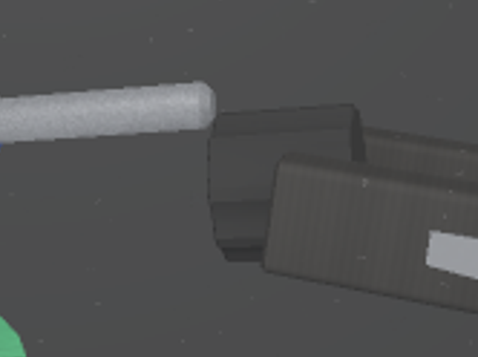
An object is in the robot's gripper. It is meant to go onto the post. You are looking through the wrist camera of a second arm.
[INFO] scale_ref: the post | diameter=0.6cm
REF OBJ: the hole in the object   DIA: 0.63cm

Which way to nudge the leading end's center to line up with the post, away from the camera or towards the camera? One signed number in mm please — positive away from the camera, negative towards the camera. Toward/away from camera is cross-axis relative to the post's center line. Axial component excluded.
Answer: -1.0

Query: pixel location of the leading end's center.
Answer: x=224, y=187

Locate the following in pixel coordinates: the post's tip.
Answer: x=213, y=104

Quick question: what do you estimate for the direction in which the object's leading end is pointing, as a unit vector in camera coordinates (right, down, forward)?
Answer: [-0.95, 0.07, 0.30]

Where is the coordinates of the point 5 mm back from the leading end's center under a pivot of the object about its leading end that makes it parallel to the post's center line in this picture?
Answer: x=262, y=185

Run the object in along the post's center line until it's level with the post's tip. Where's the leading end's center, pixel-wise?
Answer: x=220, y=187

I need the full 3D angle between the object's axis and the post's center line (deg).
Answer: 0 degrees
